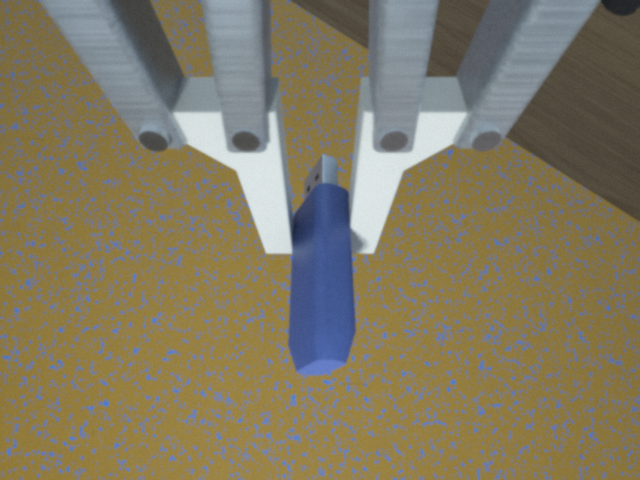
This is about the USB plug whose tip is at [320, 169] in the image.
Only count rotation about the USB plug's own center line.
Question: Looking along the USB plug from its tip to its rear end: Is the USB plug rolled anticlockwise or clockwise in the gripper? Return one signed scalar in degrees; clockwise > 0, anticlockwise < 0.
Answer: -26
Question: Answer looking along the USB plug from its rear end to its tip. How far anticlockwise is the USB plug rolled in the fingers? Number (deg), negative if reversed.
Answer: -26
